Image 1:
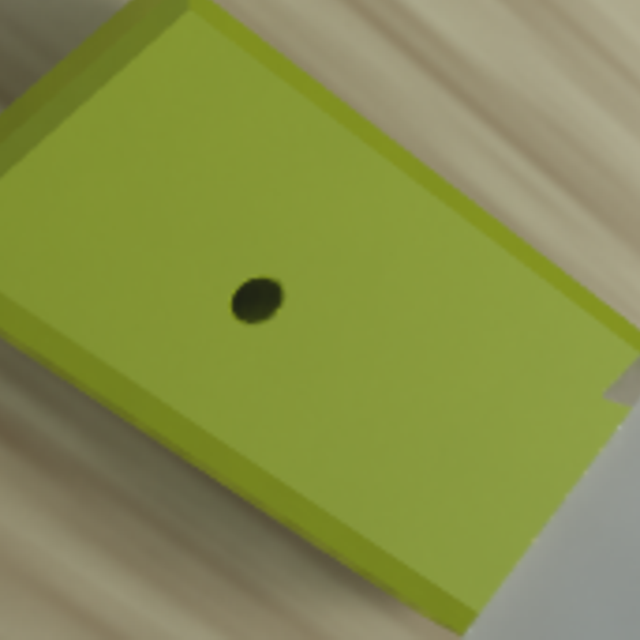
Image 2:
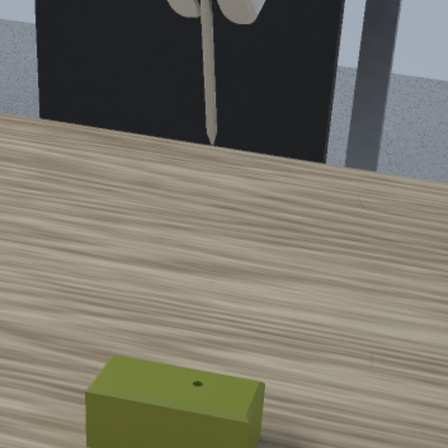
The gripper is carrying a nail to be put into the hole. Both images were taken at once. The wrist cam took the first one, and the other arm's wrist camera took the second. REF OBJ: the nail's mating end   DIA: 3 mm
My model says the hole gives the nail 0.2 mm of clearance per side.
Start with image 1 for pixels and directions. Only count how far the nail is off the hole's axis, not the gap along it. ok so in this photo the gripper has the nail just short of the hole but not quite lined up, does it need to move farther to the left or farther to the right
farther to the right

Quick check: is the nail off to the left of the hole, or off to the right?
It's off to the left.

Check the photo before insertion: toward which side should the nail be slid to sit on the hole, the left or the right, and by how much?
The right, 0.9 mm

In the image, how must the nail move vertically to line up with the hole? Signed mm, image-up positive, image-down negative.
+0.8 mm

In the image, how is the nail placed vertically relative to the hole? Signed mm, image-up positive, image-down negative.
-0.8 mm

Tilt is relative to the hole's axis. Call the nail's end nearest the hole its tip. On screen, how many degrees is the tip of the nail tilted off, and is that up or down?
12°, down

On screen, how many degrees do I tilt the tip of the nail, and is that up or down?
12°, up

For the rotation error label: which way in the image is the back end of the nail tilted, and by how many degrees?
Right, 10°

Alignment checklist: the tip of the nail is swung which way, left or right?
left
